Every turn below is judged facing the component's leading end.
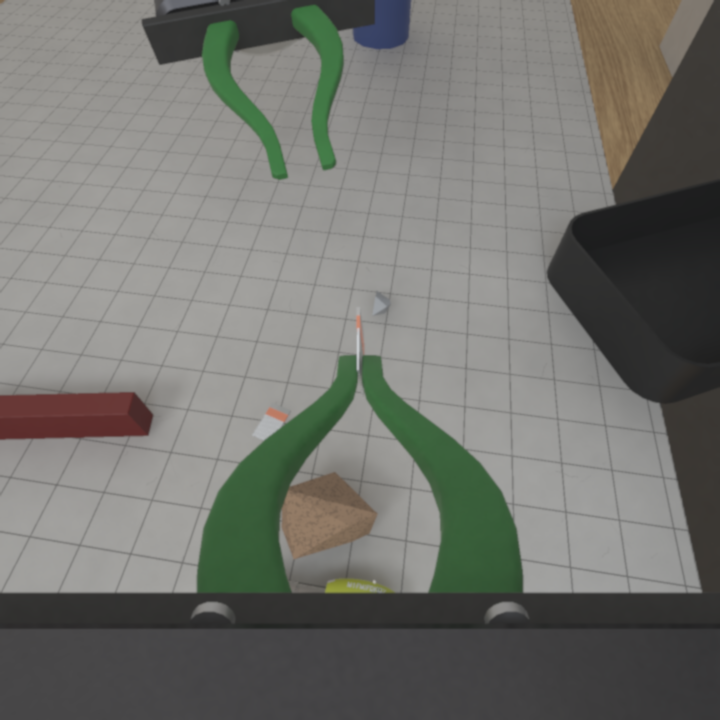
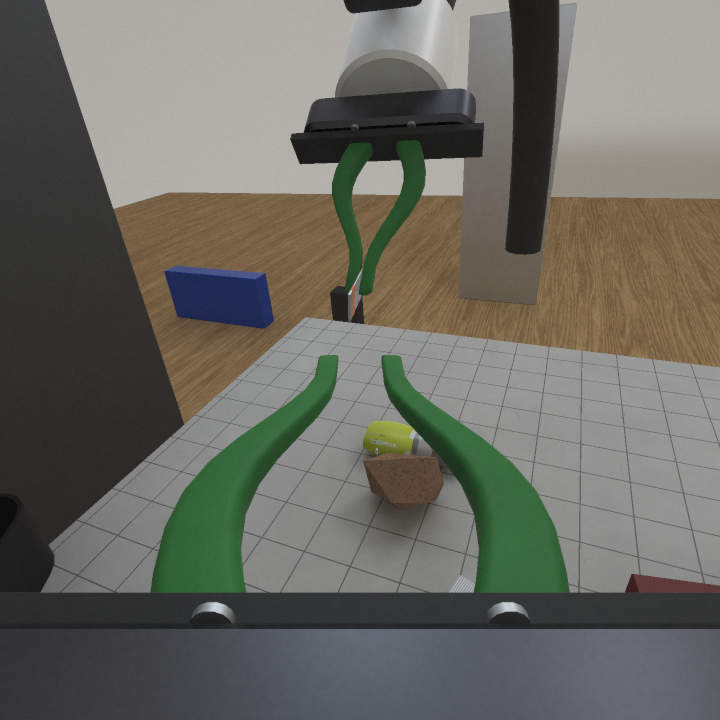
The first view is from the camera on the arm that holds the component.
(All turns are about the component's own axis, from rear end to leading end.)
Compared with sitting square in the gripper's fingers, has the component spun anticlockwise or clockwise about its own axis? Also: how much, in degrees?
6.0° clockwise
